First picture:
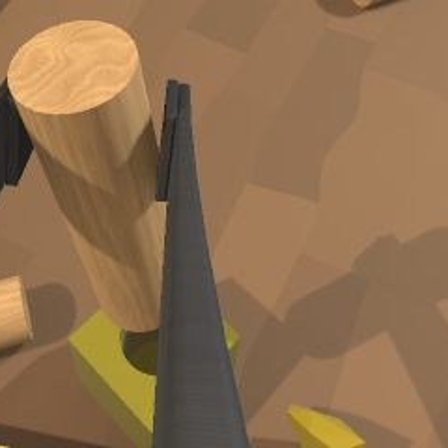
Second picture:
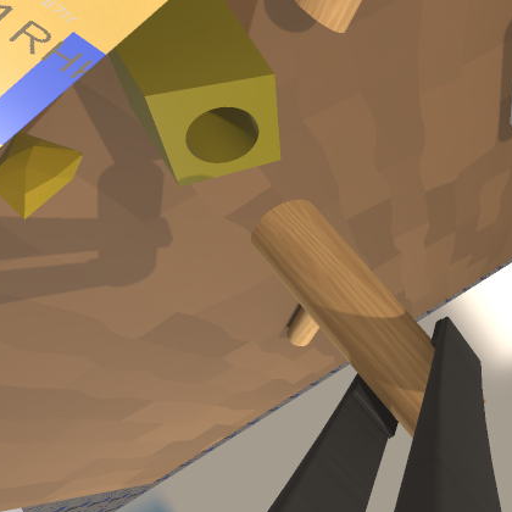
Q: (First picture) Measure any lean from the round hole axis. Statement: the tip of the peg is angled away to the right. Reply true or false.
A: true
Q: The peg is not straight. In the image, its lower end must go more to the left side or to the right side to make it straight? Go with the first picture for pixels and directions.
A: left
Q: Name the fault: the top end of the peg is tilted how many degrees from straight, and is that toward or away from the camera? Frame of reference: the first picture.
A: 3 degrees away from the camera
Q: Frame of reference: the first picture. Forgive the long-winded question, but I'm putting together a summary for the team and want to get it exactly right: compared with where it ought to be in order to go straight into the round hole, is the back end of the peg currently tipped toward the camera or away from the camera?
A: Away
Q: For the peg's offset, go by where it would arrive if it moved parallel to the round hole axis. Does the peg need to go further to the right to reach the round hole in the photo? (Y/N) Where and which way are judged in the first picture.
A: Y
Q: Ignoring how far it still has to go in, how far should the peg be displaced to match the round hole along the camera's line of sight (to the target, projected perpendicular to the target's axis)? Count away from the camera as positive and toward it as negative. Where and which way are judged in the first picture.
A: +4.3 mm
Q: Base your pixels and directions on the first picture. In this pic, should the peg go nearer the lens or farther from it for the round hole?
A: Farther
